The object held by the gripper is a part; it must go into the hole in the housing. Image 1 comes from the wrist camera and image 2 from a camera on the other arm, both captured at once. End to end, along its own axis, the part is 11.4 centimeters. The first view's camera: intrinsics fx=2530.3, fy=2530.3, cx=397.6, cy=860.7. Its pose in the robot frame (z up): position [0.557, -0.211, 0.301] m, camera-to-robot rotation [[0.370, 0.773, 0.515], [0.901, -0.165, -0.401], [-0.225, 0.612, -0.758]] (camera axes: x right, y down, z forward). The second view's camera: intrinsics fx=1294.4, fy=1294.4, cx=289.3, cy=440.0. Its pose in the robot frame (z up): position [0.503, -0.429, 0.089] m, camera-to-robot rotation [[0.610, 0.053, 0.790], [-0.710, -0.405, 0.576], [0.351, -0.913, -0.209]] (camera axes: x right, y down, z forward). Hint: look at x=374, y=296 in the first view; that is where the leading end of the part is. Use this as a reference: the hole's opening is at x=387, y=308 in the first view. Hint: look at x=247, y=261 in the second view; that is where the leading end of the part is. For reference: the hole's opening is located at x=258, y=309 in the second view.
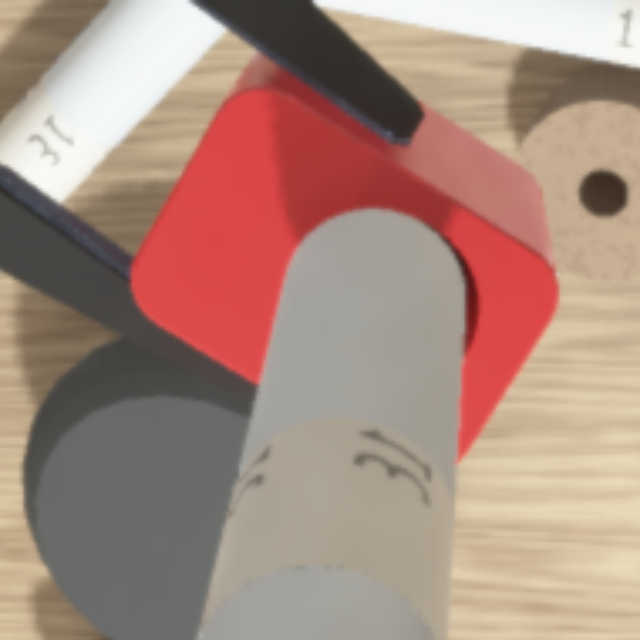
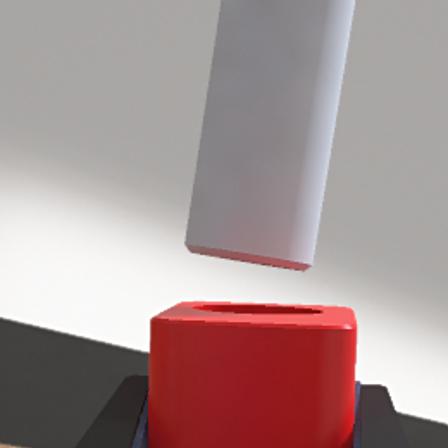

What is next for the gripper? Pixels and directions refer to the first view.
Swing the part's back end 8 deg toward the top of the picture, pivoting on its tip. Shift the part 1.2 mm to the right and 2.7 mm toward the bottom of the picture. Then slide it straight in.
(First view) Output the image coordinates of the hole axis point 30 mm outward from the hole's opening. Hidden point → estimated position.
x=379, y=374
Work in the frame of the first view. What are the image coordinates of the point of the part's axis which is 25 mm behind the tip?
x=361, y=385
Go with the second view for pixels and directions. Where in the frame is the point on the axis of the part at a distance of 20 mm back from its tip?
x=269, y=121
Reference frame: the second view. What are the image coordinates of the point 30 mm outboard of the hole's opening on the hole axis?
x=264, y=98
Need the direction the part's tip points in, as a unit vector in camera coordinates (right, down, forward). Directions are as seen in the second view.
[-0.16, 0.98, 0.12]
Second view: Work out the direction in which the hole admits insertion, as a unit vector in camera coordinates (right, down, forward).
[-0.03, 0.99, 0.17]
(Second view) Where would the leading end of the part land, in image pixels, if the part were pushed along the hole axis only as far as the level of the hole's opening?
x=245, y=310
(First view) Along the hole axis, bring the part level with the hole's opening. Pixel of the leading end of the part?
x=376, y=282
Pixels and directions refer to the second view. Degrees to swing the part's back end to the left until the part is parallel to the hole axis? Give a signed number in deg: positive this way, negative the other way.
7
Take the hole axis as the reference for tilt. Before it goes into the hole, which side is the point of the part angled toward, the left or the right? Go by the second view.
It's angled toward the left.
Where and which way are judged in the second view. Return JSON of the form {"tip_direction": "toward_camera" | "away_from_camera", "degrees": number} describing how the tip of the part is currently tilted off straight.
{"tip_direction": "toward_camera", "degrees": 3}
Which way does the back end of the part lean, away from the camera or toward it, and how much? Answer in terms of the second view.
Away from the camera, 3 degrees.
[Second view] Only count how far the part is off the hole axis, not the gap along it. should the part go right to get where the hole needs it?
yes
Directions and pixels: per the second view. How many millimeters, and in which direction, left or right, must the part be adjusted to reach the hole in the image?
1.8 mm, right
